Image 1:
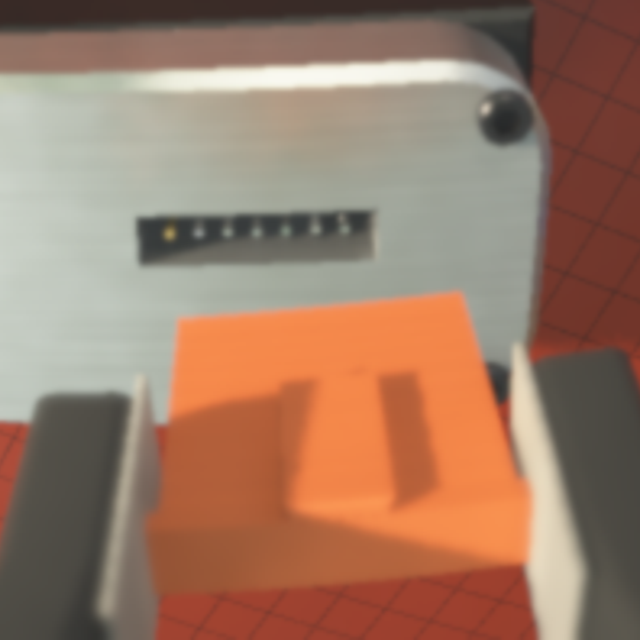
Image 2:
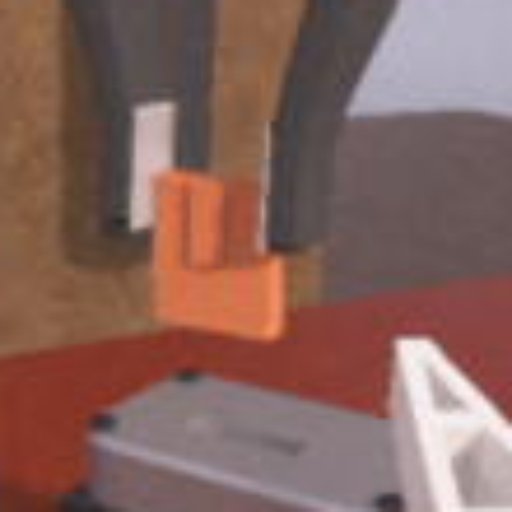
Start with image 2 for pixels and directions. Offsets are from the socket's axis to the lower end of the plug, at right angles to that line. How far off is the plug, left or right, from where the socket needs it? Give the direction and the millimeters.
6.2 mm left
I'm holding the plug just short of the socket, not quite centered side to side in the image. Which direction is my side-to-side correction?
Rightward.
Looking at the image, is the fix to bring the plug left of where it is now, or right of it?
The fix is to bring it right.
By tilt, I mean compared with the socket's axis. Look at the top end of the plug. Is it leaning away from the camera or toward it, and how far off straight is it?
Toward the camera, 2 degrees
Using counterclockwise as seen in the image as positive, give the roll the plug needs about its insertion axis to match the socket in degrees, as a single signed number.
-4
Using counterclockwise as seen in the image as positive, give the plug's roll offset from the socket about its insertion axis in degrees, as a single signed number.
4
